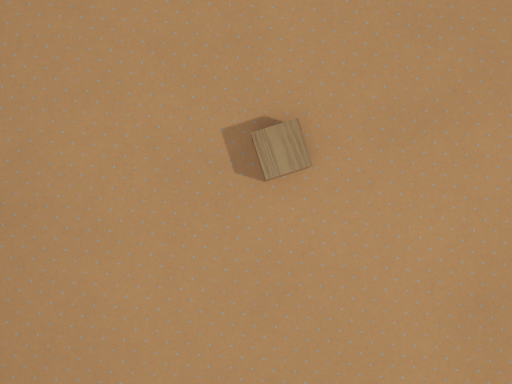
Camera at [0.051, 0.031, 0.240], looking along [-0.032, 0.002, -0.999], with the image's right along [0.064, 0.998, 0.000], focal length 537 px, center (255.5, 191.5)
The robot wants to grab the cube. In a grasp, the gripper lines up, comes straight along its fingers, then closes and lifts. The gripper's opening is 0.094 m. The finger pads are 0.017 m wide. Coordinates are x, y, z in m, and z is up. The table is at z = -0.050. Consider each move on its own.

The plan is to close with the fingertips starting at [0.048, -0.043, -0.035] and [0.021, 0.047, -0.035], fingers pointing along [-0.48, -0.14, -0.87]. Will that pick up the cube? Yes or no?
No

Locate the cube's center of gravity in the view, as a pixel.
[280, 151]

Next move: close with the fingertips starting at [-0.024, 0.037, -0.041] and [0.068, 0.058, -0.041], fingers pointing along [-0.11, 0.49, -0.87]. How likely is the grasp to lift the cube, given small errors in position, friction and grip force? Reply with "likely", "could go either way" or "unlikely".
likely

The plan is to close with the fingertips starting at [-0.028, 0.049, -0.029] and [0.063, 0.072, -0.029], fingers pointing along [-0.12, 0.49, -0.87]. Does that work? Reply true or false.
true

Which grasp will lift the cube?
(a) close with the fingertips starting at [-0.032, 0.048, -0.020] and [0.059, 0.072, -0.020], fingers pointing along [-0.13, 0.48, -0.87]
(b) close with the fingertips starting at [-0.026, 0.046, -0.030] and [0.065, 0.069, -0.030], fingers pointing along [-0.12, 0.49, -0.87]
(b)

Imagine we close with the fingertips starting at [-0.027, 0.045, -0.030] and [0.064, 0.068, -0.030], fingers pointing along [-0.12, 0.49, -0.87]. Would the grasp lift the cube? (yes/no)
yes

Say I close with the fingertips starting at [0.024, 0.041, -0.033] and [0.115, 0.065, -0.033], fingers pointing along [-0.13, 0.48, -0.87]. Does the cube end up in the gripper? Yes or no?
No

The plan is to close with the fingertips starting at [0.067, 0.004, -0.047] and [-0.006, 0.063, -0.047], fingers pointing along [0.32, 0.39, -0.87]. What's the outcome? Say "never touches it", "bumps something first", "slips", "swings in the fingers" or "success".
bumps something first
